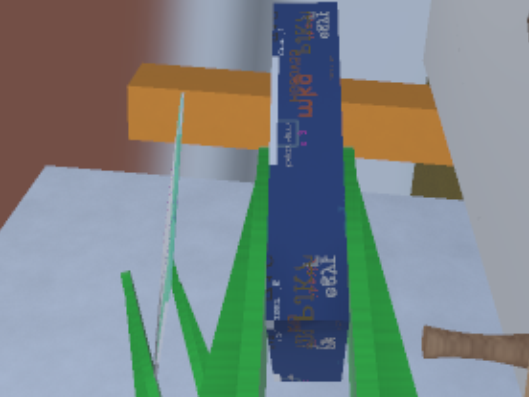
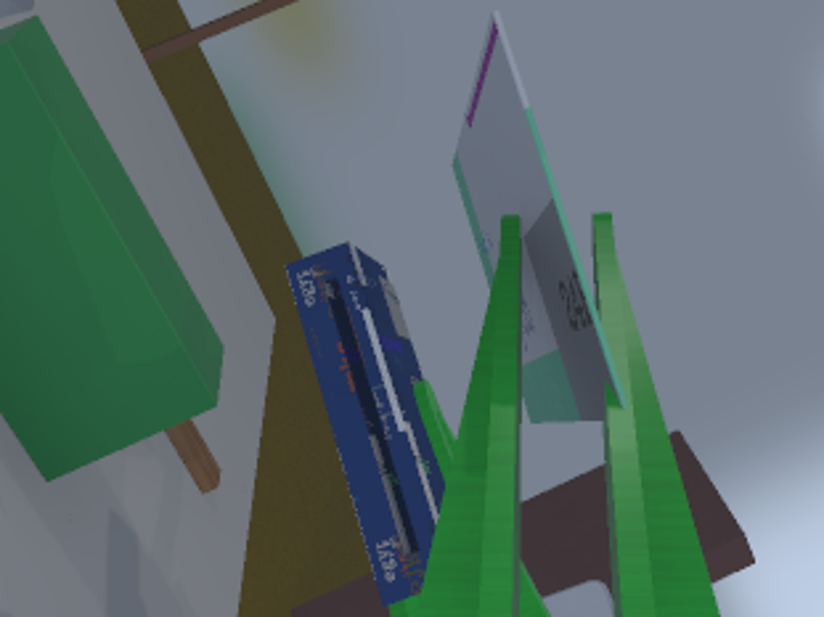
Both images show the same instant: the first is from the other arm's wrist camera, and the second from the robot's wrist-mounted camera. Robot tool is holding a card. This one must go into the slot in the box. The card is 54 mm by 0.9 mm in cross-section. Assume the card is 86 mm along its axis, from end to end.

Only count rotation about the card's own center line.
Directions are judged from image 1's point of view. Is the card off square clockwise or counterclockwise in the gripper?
Clockwise
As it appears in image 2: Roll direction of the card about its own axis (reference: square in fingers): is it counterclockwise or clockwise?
Counterclockwise
